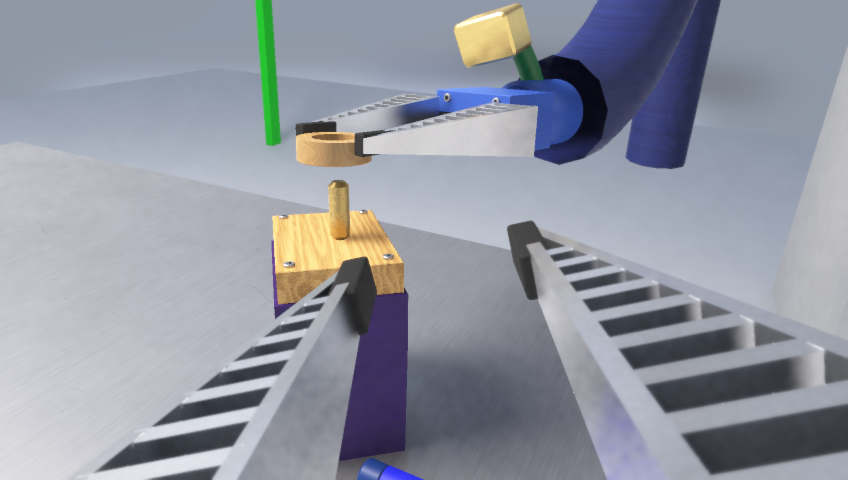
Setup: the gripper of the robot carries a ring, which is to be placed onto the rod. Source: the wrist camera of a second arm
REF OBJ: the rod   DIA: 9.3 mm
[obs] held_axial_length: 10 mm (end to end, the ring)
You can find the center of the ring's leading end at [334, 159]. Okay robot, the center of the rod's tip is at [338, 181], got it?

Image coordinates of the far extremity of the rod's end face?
[338, 179]

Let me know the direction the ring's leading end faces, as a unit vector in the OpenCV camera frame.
[-0.03, 0.95, 0.31]

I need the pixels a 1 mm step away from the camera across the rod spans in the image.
0.5

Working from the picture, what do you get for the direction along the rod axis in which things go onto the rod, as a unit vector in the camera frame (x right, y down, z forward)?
[-0.01, 0.94, 0.33]

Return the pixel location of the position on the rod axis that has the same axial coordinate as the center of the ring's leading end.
[337, 162]

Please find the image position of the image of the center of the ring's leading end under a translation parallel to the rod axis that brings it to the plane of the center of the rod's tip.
[335, 178]

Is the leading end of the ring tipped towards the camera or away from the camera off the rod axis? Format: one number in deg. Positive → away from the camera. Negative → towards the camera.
-1

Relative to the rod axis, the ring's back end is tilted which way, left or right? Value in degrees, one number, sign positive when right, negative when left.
+1

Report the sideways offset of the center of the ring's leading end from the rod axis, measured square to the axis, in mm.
5
